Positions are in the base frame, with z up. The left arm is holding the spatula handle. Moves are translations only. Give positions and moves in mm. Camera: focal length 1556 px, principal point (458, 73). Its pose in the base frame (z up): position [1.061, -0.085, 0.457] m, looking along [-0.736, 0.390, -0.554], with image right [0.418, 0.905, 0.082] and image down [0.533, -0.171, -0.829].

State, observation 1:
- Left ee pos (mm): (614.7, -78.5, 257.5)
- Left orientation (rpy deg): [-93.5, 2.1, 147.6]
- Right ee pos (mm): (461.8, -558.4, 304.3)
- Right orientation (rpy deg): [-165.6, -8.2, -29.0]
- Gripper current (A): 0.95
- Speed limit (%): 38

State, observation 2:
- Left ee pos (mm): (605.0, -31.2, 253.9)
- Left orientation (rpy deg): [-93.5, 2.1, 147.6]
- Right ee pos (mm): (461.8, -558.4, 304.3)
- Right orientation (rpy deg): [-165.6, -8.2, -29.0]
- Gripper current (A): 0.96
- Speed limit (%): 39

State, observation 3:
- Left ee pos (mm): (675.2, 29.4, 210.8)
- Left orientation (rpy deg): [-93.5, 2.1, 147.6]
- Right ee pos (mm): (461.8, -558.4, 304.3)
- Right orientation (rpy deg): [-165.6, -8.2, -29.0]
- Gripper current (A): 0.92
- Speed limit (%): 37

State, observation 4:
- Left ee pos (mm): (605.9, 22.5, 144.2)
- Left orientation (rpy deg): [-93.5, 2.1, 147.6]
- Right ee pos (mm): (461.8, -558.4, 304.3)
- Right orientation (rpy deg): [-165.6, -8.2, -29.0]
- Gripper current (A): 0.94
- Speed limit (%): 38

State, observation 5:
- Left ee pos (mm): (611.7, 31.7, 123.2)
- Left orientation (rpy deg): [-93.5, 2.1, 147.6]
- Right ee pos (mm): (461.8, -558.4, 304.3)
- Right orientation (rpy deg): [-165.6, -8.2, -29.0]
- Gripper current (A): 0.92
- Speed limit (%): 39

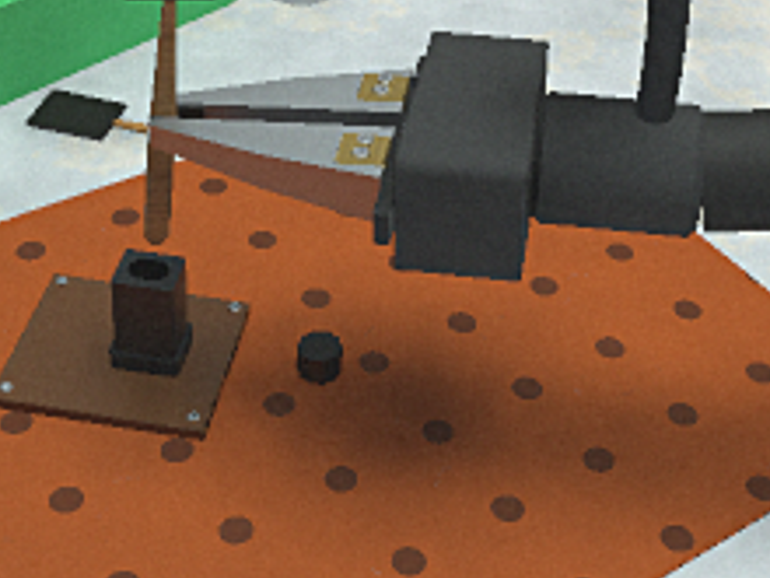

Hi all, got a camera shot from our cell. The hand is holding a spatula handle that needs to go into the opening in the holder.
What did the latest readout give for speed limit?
39%
